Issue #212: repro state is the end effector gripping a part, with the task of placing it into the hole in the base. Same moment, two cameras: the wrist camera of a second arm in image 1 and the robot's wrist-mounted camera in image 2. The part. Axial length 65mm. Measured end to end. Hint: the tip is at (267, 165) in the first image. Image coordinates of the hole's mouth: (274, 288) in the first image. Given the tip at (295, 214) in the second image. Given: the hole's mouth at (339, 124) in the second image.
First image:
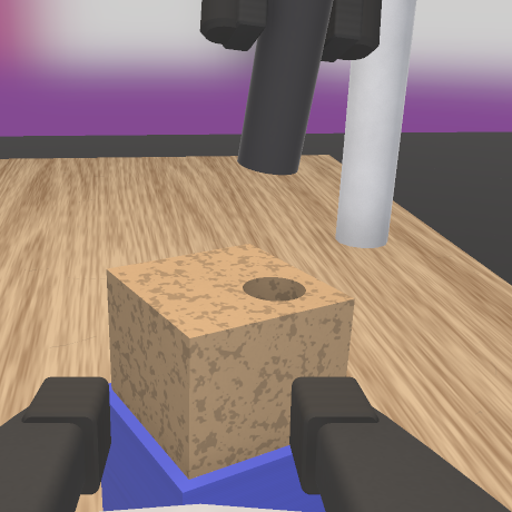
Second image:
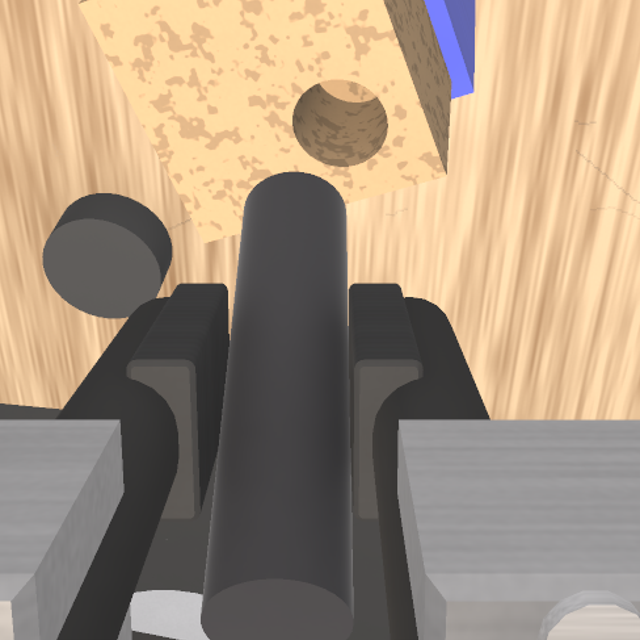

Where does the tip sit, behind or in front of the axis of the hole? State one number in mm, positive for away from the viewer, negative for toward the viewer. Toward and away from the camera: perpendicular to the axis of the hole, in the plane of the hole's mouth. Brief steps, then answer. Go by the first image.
The first image: tip at (267, 165), hole at (274, 288)
The second image: tip at (295, 214), hole at (339, 124)
Let g be the gap along the axis, d the offset away from the first image's camera, and s the offset to the right in the first image
s ≈ -3.3 mm
In the first image it looks 29.0 mm out along the axis: 0.93 g + 0.38 d = 29.0
In the second image it looks 13.6 mm out along the axis: 0.46 g - 0.89 d + 0.04 s = 13.6
Solving: g = 31.0 mm, d = 0.6 mm
Final answer: 0.6

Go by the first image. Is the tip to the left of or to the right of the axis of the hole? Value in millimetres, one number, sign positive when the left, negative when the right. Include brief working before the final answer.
Tip at (267, 165), hole at (274, 288)
Gap along the axis ≈ 31.0 mm
Pushed straight in, it lands at (261, 286)
Its miss has a component of 13.0 px to the left
Scale that way ≈ 3.97 px/mm
Offset = 13.0 / 3.97 = 3.3 mm
Final answer: 3.3

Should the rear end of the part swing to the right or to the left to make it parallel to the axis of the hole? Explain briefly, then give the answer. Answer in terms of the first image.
Tip at (267, 165)
30 mm back along its center line: (292, 30)
If it were straight, that would be at (274, 28)
The difference has a component of 18.1 px to the right
At about 4.63 px/mm, that's 18.1 / 4.63 = 3.9 mm
Its rear end leans asin(3.9 / 30) = 7° that way, so its tip points to the left
Final answer: Left

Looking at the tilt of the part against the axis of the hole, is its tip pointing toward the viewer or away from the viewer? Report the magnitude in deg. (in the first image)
Away, 3°
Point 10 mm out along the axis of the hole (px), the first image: (276, 251)
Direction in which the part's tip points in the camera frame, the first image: [-0.14, 0.88, 0.45]
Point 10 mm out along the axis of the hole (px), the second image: (333, 153)
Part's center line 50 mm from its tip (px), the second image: (282, 498)
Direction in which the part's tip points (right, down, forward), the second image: [0.00, -0.67, 0.75]
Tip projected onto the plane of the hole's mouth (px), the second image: (321, 115)

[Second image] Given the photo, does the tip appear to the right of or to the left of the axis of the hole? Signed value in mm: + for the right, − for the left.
-3.2

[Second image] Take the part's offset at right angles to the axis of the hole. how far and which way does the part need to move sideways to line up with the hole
3.2 mm right

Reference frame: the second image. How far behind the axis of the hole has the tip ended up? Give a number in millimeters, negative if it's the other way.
-0.8
